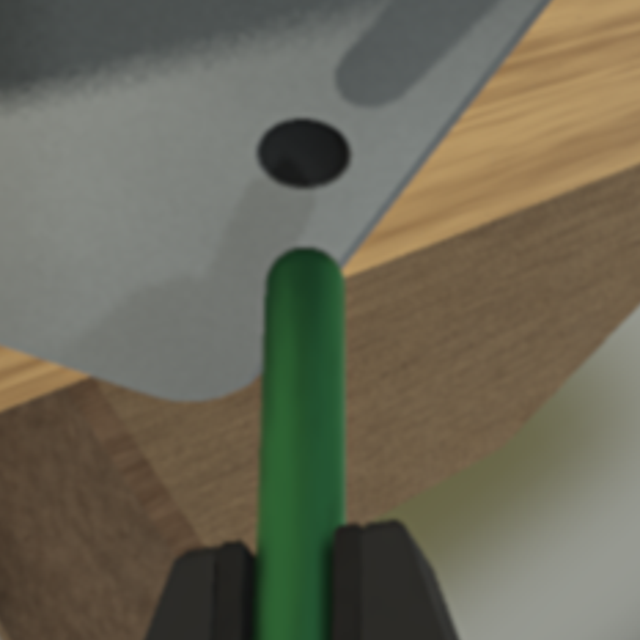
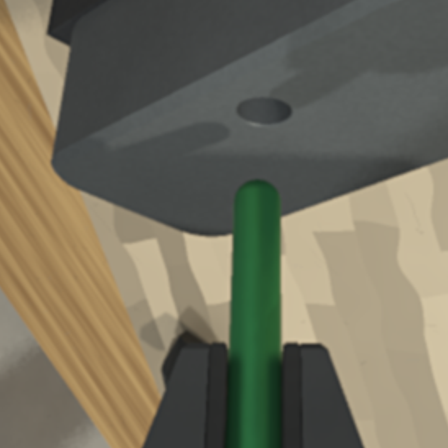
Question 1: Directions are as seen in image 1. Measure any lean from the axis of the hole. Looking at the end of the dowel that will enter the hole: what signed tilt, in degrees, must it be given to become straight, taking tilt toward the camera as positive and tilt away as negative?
-9°

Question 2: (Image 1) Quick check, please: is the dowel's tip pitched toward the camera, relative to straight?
Yes

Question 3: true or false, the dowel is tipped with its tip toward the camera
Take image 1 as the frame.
true

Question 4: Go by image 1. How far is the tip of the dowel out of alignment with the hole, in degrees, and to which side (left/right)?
2 degrees, left

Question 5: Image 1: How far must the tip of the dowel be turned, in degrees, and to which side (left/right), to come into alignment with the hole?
2 degrees, right
